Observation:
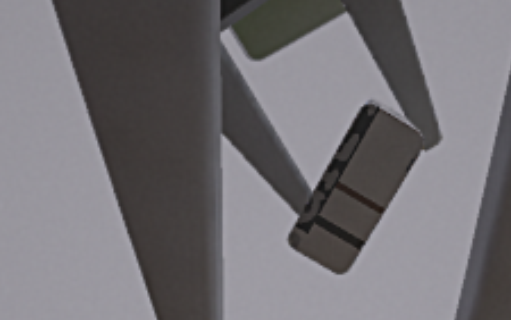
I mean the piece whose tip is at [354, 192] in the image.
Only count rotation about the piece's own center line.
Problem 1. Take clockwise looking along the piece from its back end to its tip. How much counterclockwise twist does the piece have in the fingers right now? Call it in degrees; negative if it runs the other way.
-28.7
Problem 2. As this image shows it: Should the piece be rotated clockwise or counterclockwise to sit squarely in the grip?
Clockwise
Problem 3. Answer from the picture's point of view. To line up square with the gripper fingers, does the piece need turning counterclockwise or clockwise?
Clockwise
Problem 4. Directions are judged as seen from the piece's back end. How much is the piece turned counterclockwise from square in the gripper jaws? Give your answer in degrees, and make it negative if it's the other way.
-28.7
